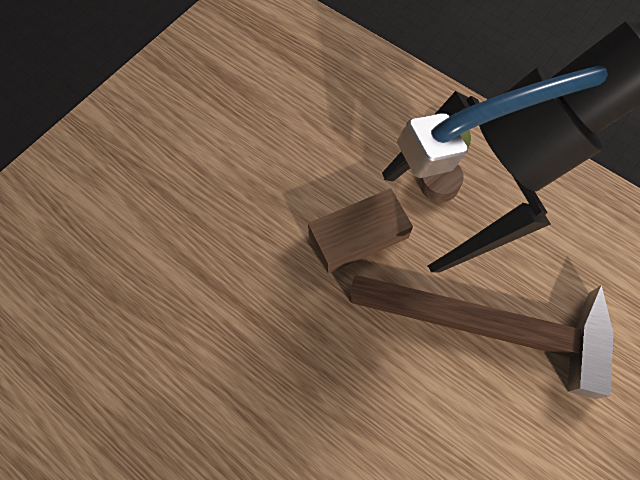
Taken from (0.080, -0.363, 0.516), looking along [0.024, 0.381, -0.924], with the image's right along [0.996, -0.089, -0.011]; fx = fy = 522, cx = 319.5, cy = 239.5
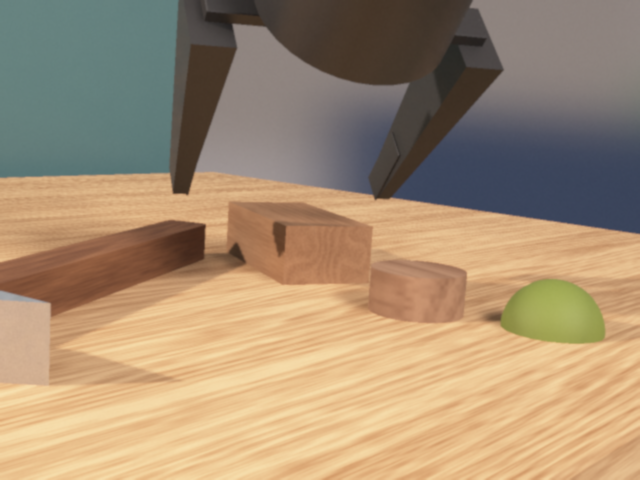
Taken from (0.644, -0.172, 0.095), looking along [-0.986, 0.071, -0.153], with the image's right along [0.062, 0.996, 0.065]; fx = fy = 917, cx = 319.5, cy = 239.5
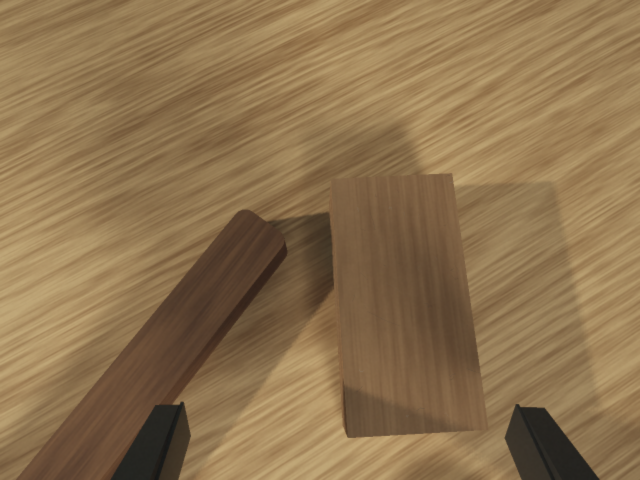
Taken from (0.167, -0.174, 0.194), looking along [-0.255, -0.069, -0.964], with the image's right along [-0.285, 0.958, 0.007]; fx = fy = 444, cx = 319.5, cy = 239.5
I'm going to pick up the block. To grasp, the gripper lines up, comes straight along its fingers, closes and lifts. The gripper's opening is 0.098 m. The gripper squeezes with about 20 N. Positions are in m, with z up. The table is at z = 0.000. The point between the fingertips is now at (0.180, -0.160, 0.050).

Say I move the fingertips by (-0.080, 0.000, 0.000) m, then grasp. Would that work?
No.

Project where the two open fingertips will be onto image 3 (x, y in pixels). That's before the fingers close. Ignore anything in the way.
(270, 182) and (549, 185)

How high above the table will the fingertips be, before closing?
0.050 m
